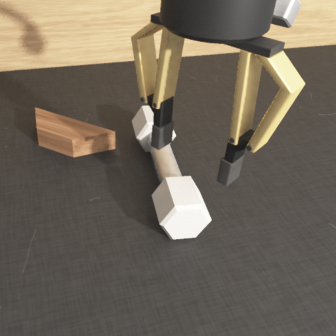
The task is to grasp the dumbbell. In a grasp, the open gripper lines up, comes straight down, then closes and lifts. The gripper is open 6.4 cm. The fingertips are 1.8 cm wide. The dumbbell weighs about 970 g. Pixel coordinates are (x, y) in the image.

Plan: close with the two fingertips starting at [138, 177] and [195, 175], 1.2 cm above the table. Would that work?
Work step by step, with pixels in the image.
Way in: clear.
The fingers overlap it by 2.1 cm from their tips.
Width at the pads: 2.4 cm
Once gripped, the pads press on it head-on.
Weight: about 970 g
Center of mass: [165, 162], 1.3 cm horizontally from the middle of where it's gripped
The pads can hold that.
Answer: Yes.
